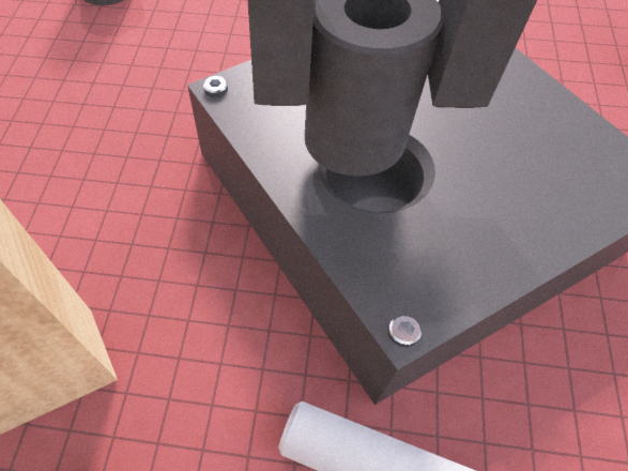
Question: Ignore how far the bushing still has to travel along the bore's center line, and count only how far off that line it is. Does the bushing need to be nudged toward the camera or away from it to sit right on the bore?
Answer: Toward it
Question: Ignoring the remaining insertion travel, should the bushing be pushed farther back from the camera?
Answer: No.
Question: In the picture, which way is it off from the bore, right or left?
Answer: left
